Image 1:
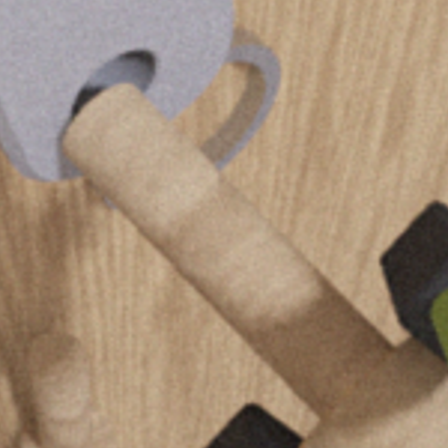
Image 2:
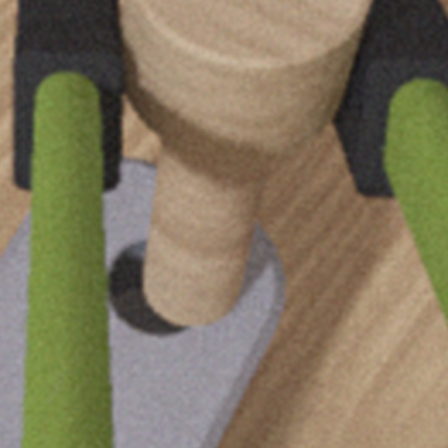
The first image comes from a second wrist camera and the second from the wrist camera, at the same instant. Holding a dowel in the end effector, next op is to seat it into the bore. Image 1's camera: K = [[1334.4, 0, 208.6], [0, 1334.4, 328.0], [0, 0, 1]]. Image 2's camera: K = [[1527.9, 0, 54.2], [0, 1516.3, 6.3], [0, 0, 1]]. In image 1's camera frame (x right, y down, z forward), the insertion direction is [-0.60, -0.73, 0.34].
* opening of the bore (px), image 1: (116, 92)
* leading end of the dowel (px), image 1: (100, 121)
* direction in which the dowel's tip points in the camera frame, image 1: [-0.67, -0.70, 0.25]
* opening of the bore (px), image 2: (158, 284)
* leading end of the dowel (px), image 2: (191, 282)
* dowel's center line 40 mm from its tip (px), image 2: (230, 70)
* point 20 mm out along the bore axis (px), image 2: (181, 212)
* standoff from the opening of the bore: 0.8 mm
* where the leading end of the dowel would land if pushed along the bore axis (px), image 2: (190, 284)
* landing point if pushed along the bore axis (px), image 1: (96, 116)
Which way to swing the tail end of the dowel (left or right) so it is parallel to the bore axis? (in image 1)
left
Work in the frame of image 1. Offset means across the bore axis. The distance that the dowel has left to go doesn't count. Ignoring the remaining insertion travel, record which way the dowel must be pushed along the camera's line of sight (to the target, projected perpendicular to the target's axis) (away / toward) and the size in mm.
Toward, 1.1 mm
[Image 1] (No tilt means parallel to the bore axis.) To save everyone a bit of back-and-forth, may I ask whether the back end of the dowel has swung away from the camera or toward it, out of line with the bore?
Away
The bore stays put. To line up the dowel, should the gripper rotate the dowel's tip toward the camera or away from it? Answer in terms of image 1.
Rotate the tip 6° away from the camera.
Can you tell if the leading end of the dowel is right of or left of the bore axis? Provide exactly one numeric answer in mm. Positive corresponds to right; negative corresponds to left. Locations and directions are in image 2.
3.2
